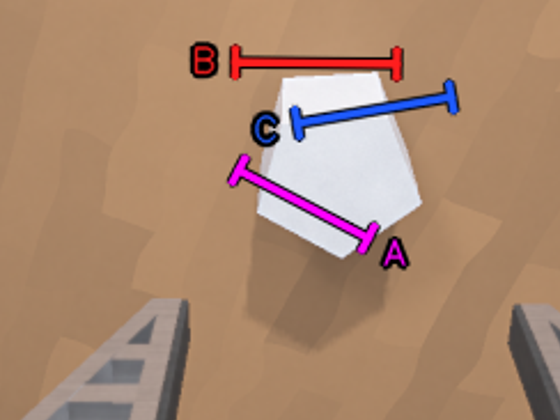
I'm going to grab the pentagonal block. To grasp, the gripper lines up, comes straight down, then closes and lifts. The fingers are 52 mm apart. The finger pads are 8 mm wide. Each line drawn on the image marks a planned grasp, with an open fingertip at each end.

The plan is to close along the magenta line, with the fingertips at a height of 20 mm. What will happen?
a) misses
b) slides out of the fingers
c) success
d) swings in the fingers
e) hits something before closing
c
